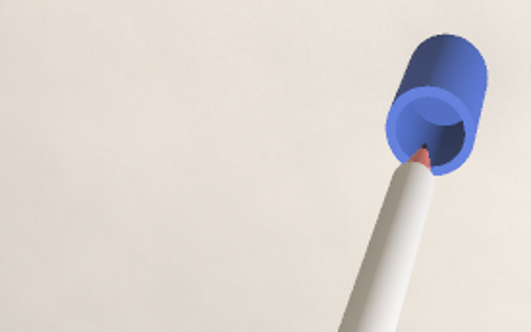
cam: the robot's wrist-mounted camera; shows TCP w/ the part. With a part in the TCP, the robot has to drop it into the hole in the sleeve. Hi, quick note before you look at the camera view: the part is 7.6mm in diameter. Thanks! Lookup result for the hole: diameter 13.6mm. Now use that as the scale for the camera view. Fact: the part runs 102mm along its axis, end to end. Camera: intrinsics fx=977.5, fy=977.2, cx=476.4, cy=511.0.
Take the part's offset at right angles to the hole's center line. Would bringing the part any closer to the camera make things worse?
Yes
